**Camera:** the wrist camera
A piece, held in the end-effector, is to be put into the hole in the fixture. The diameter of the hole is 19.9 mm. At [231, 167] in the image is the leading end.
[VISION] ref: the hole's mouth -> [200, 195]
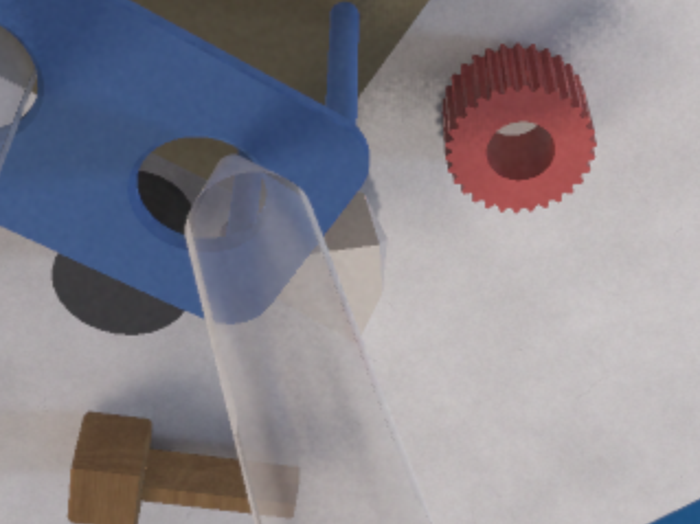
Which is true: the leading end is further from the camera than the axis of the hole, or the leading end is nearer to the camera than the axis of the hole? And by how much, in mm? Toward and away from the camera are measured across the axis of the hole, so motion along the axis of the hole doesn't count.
Nearer, 7 mm

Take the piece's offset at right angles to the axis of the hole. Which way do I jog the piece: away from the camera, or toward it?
away

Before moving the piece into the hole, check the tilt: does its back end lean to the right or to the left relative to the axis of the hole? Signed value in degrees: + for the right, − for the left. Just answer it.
13

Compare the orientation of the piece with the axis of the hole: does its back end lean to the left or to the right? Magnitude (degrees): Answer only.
Right, 13°

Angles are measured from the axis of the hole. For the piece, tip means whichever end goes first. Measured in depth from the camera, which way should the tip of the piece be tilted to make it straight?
Toward the camera

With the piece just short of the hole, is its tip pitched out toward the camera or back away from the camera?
Back away from the camera

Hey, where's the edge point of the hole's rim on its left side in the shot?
[135, 184]

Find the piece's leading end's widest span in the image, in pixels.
30 px

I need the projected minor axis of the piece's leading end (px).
26 px

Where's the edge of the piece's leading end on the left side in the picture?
[216, 166]

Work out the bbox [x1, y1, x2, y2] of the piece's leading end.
[216, 154, 246, 180]

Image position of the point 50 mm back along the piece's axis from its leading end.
[298, 381]

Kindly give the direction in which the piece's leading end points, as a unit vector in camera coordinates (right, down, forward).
[-0.28, -0.58, 0.77]

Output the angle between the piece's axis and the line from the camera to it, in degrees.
32°

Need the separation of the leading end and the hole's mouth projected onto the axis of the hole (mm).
2 mm

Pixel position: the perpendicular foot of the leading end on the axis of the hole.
[199, 202]

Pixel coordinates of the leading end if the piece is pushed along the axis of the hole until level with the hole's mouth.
[232, 160]
